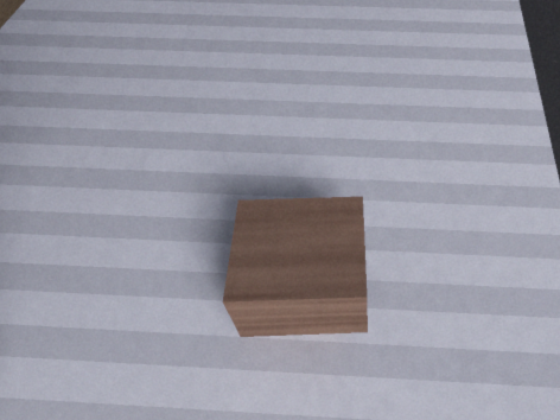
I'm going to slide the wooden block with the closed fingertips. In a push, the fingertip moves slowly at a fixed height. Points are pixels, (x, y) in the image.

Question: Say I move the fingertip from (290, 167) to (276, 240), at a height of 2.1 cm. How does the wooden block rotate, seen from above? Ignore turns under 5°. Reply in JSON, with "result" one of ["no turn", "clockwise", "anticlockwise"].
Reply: {"result": "anticlockwise"}
